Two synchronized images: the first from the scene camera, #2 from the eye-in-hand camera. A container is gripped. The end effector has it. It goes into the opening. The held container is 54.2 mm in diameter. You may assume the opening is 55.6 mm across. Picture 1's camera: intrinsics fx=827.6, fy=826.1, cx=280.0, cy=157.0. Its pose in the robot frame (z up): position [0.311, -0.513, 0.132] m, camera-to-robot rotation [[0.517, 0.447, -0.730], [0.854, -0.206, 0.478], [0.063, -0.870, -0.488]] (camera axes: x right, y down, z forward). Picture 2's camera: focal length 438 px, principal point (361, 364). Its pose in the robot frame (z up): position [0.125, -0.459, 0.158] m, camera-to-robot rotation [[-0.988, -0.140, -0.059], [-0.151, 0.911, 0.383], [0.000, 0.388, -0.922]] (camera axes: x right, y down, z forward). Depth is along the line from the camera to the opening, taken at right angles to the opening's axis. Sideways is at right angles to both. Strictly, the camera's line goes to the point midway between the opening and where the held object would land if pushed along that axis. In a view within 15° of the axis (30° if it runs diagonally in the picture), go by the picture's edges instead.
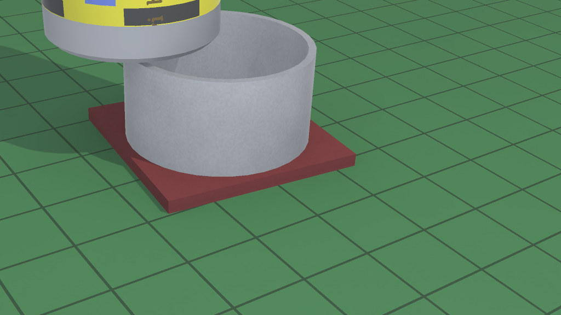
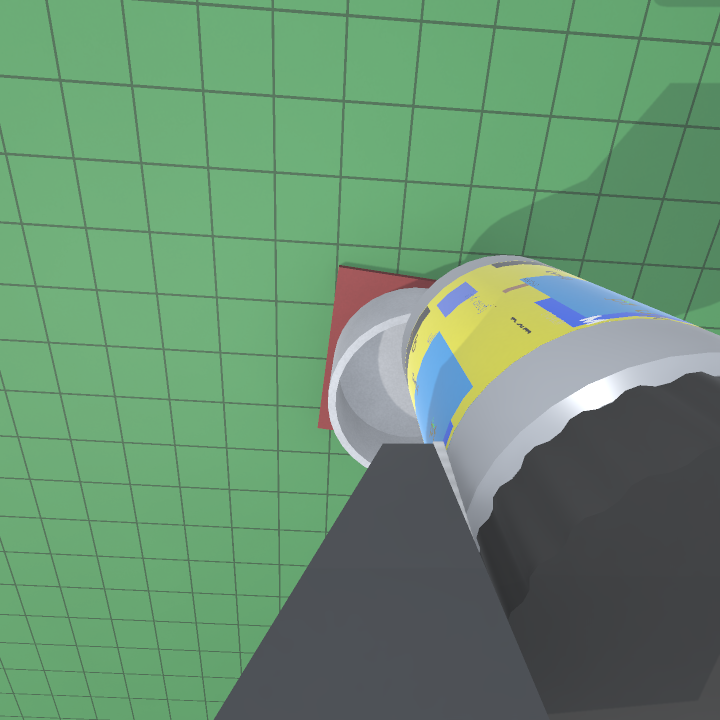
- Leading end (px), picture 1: (133, 32)
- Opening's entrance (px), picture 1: (220, 42)
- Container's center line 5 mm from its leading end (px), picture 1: (133, 17)
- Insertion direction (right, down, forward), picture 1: [-0.06, 0.87, 0.49]
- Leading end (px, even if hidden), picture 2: (491, 346)
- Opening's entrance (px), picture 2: (423, 404)
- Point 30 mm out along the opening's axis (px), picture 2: (438, 459)
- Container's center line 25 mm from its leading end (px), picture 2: (521, 381)
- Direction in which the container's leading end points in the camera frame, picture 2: [-0.02, -0.38, 0.92]
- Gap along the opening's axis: 1 mm
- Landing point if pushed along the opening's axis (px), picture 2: (490, 345)
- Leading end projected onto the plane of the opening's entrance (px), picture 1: (133, 35)
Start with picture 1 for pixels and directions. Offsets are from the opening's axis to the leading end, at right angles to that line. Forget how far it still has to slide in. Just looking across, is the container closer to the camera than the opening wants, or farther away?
farther away
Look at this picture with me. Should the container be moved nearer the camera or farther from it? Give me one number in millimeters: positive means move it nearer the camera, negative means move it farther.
+5 mm
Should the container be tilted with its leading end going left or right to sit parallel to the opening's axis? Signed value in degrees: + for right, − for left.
-1
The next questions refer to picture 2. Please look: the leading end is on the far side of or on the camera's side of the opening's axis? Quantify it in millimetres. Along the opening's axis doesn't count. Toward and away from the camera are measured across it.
9 mm to the camera's side
